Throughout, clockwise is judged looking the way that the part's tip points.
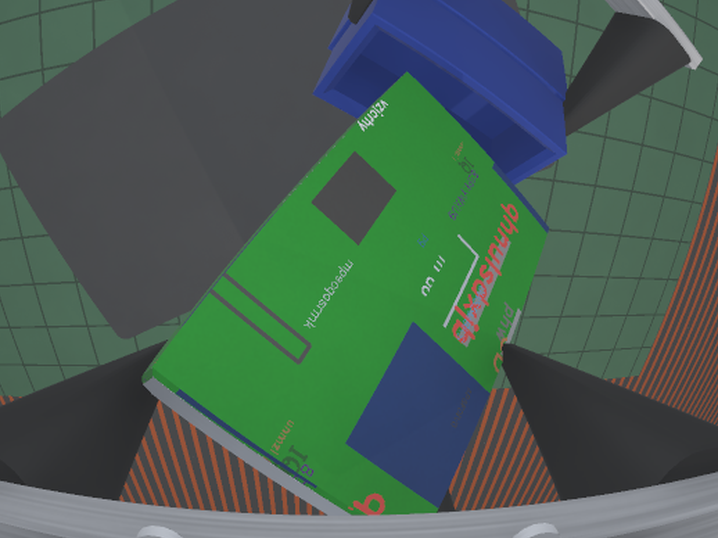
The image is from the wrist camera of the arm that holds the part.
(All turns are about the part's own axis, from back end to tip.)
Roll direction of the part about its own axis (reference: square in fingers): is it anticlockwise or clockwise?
clockwise
